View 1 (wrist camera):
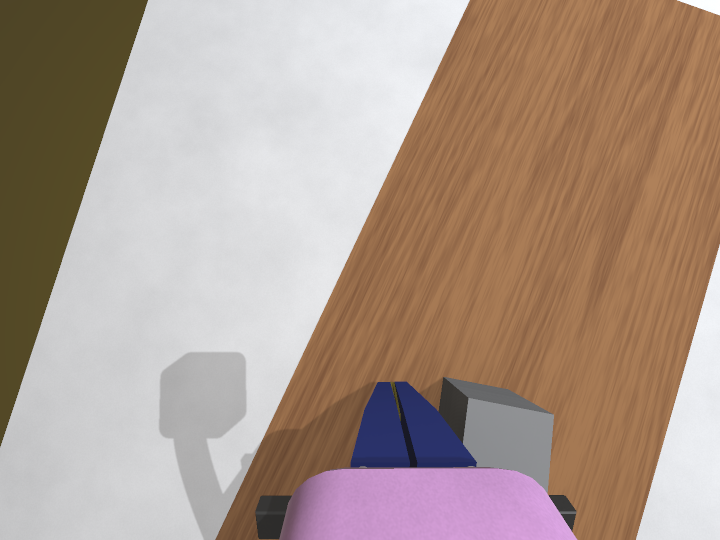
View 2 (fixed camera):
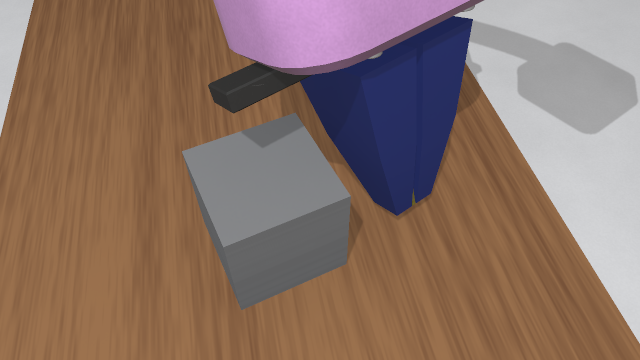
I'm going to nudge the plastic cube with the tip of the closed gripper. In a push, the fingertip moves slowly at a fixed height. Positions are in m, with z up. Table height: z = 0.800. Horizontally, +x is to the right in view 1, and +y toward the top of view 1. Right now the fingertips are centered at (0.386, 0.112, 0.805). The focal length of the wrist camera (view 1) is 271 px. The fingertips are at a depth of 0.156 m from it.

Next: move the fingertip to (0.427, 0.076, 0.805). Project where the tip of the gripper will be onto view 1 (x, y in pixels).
(468, 459)

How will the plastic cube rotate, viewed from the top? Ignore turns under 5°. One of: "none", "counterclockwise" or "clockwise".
counterclockwise
